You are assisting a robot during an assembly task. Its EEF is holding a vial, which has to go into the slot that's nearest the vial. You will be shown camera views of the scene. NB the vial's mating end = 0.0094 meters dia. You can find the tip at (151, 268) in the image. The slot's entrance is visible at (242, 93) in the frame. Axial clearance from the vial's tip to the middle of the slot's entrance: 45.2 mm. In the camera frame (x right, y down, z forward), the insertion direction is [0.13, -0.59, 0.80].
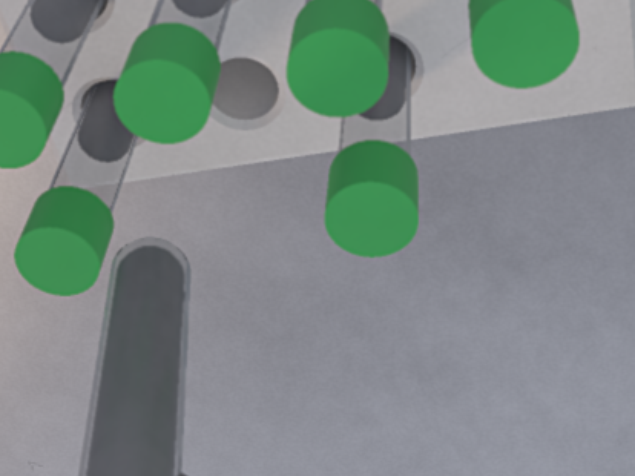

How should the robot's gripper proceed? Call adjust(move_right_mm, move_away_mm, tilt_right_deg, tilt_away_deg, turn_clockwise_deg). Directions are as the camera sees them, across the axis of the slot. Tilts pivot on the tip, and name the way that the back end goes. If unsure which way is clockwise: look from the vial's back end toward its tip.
adjust(5.9, 1.2, -5, 9, 0)

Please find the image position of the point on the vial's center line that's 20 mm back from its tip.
(140, 370)

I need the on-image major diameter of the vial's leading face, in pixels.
72

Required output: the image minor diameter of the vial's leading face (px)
61

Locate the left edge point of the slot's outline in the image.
(206, 84)

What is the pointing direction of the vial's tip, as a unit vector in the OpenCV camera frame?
[0.00, -0.48, 0.88]

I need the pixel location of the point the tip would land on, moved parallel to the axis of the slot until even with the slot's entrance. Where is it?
(205, 76)

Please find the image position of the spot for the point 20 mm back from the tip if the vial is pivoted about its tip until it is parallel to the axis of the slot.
(117, 388)
